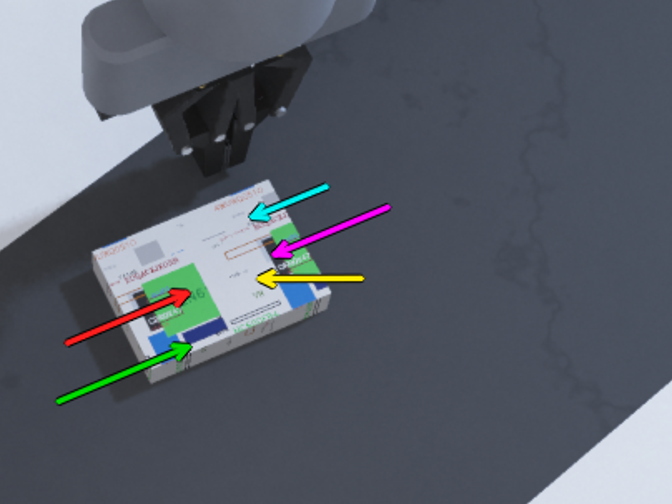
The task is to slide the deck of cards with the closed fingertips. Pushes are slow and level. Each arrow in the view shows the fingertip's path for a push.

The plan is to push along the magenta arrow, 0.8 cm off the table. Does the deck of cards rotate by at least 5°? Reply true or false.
false
